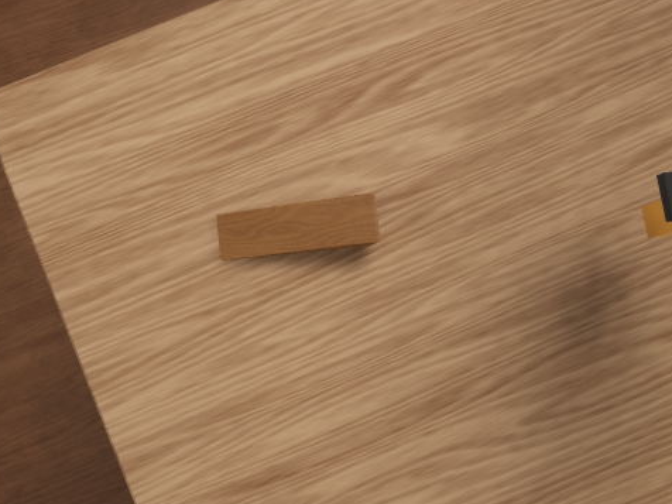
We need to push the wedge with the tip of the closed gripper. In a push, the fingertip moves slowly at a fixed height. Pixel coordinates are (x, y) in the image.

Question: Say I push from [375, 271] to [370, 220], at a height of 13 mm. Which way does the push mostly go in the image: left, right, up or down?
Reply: up

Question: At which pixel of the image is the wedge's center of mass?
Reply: [315, 226]

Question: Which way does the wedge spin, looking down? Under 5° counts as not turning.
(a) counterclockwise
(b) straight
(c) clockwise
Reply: a
